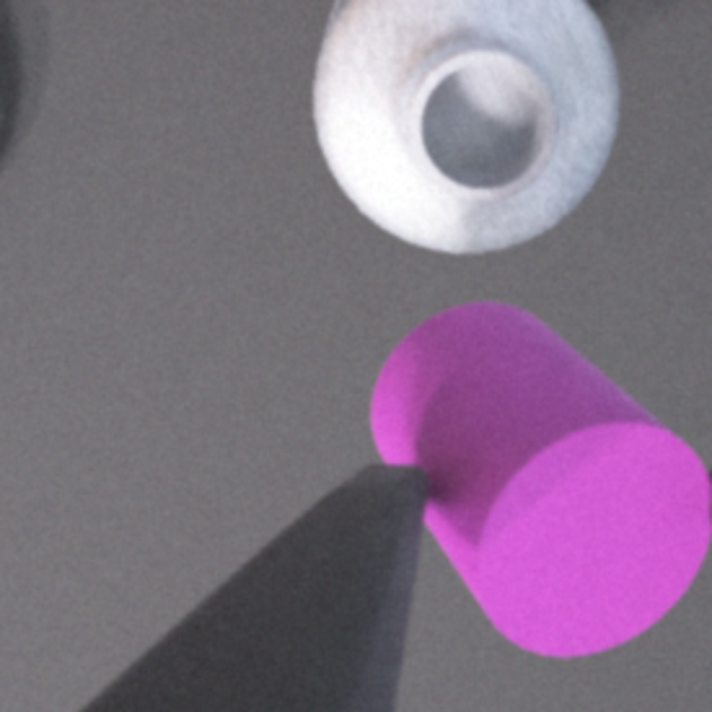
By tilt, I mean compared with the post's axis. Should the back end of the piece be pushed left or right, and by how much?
Left, 14°

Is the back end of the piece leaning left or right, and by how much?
Right, 14°

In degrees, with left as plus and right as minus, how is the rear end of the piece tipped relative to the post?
-14°

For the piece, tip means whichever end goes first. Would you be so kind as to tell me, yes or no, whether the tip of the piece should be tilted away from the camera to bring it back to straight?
Yes

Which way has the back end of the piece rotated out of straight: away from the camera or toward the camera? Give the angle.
Away from the camera, 8°

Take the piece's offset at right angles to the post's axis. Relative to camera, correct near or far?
Near

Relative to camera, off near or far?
Far

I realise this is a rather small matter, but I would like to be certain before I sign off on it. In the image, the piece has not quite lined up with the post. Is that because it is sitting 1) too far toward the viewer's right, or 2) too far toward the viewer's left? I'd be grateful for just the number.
2

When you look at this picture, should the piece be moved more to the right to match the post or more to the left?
right

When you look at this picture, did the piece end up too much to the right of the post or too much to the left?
left
